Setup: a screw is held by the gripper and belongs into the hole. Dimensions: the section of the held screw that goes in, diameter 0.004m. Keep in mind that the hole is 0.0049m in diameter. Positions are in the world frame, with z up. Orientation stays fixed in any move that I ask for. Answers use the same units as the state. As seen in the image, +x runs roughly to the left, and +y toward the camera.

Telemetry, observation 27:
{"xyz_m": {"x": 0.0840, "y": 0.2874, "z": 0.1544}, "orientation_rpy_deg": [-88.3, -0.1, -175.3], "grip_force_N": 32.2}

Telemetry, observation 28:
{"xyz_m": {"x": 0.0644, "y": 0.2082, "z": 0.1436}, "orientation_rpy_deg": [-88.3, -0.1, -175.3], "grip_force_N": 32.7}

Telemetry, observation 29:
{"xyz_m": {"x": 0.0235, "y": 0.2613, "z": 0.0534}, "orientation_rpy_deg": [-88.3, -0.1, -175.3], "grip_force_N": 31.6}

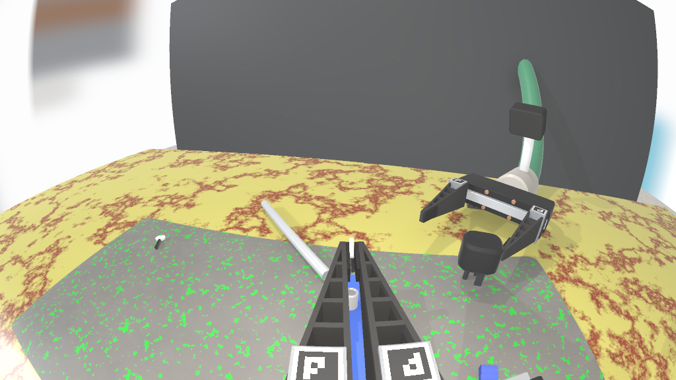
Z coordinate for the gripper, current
0.0534
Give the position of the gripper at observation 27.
{"x": 0.0840, "y": 0.2874, "z": 0.1544}
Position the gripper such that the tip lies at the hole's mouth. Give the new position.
{"x": 0.0232, "y": 0.2754, "z": 0.0489}
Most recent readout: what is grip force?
31.6 N
